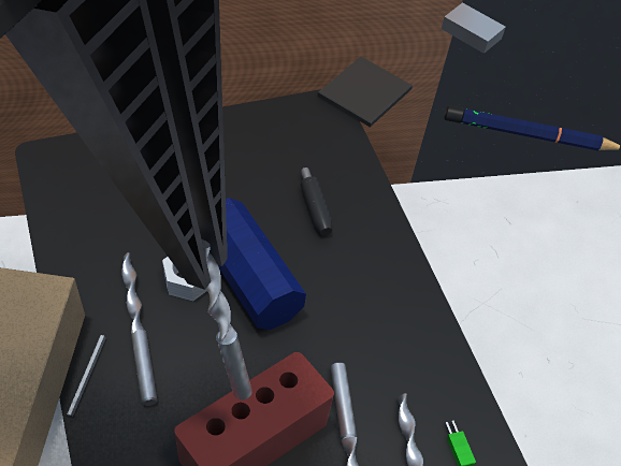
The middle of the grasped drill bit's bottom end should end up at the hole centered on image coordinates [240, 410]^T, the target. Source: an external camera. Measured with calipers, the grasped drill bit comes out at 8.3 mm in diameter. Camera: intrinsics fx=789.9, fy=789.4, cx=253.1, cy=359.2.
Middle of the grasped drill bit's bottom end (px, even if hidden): [243, 392]
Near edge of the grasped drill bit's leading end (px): [242, 399]
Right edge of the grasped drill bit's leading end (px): [250, 392]
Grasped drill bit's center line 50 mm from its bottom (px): [223, 325]
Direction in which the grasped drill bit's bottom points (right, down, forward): [0.14, 0.56, 0.82]
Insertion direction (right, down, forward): [-0.03, 0.50, 0.86]
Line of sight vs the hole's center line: 26°
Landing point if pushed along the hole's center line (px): [241, 425]
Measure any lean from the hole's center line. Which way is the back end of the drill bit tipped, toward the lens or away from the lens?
Away from the lens
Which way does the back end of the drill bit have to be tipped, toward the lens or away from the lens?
Toward the lens
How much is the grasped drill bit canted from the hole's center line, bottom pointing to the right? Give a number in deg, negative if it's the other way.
+10
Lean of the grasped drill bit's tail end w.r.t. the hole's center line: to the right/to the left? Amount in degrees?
Left, 10°
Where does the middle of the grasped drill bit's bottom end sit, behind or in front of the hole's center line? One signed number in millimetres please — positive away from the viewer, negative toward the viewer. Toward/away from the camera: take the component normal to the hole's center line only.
-7.7
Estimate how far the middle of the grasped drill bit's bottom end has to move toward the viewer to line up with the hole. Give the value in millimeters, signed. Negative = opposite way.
-7.7
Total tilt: 11°
